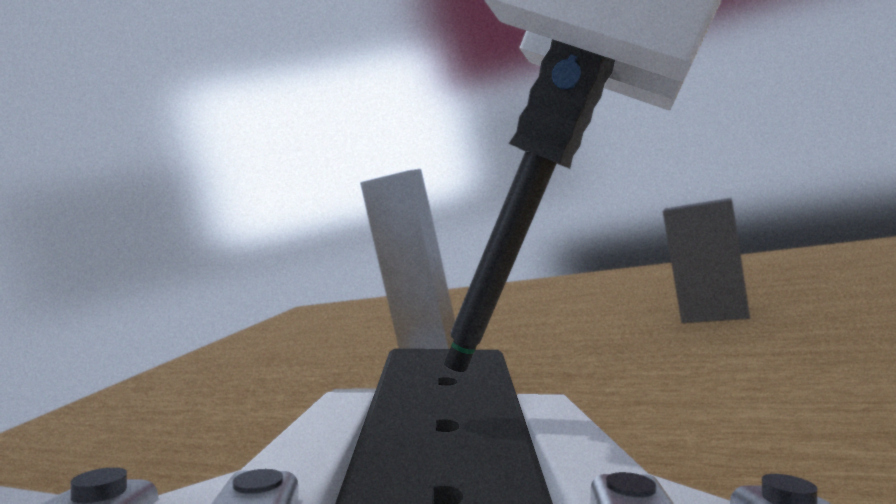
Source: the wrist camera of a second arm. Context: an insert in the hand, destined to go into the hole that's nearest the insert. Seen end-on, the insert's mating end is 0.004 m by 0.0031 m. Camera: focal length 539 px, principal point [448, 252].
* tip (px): [453, 364]
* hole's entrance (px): [445, 425]
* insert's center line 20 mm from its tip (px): [506, 240]
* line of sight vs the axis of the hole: 65.4 degrees
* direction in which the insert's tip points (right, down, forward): [-0.36, 0.91, 0.21]
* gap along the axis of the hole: 9.5 mm
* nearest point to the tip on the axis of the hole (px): [445, 363]
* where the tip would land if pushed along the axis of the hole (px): [453, 426]
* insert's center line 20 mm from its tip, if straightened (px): [455, 228]

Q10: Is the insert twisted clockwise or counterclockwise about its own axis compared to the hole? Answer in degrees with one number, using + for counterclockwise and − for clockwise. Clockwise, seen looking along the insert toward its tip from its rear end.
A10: -18.9

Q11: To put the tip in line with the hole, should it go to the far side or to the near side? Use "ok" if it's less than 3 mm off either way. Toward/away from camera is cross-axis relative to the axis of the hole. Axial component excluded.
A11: ok

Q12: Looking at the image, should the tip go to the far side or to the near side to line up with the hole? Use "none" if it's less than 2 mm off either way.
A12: none

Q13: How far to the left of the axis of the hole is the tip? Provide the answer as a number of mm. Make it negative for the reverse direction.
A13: -1.2

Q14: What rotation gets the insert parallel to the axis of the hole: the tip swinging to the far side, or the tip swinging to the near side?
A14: near side

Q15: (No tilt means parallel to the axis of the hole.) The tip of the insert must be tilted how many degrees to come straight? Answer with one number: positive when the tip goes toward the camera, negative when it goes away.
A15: +6.0°

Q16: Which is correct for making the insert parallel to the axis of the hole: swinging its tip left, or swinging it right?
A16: right
